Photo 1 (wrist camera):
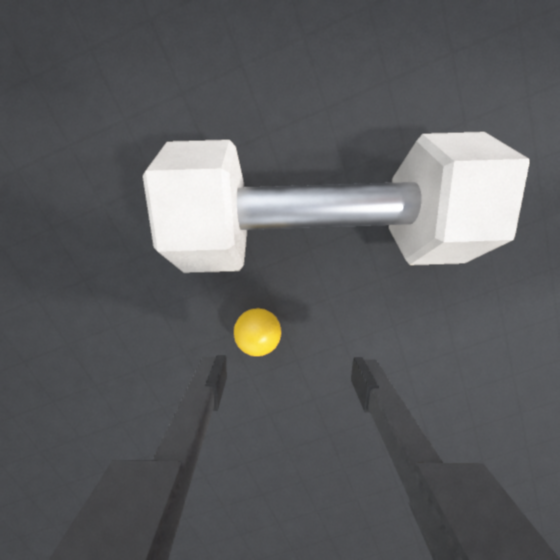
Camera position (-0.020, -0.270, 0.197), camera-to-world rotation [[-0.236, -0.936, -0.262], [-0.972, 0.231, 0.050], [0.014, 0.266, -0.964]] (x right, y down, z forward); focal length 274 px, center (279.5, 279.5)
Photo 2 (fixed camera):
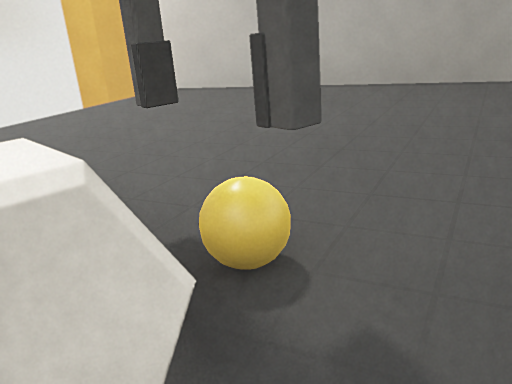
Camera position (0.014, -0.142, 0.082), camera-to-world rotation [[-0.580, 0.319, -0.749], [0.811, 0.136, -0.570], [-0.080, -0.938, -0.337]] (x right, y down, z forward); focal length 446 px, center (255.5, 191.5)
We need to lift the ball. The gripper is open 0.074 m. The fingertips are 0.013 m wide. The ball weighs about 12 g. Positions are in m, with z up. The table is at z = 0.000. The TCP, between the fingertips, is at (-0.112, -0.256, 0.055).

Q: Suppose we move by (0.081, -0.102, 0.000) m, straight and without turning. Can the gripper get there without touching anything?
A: No

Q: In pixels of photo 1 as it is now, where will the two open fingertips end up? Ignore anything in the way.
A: (377, 181) and (525, 186)
